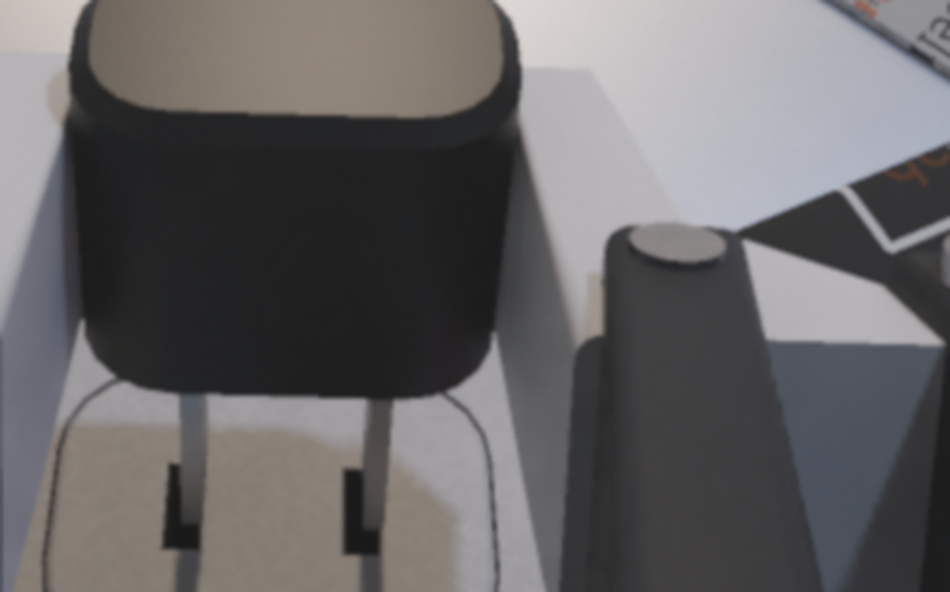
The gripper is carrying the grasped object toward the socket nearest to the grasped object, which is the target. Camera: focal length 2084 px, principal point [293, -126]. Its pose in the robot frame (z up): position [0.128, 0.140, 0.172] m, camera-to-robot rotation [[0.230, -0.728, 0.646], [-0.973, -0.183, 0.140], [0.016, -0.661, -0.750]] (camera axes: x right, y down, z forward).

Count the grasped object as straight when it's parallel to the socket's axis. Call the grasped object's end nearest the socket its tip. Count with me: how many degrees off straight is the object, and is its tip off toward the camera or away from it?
2 degrees, away from the camera.
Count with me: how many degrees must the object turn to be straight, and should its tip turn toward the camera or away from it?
2 degrees, toward the camera.
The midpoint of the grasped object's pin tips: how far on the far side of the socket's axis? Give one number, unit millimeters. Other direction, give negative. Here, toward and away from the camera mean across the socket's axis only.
+0.4
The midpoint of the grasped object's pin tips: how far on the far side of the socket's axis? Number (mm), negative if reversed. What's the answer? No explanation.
+0.4
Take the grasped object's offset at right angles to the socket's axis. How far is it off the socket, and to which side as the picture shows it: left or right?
0.8 mm to the right
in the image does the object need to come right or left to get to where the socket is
left
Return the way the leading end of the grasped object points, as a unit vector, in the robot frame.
[-0.20, -0.04, -0.98]
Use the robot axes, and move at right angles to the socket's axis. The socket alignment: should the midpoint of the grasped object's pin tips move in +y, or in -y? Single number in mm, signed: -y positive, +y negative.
-0.7
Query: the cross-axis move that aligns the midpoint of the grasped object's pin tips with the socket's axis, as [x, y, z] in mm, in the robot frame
[-0.6, 0.7, 0.1]
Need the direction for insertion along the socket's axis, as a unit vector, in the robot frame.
[-0.23, -0.05, -0.97]
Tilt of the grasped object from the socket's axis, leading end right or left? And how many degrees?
0°
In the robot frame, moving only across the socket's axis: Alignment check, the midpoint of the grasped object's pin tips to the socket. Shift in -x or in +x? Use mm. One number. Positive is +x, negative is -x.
-0.6
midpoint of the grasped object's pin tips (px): [283, 492]
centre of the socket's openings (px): [272, 508]
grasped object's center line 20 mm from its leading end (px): [289, 302]
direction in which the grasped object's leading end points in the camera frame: [-0.02, 0.80, 0.60]
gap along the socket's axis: 1.3 mm
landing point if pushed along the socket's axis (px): [283, 503]
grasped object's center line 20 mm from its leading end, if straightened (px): [289, 296]
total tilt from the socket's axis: 2°
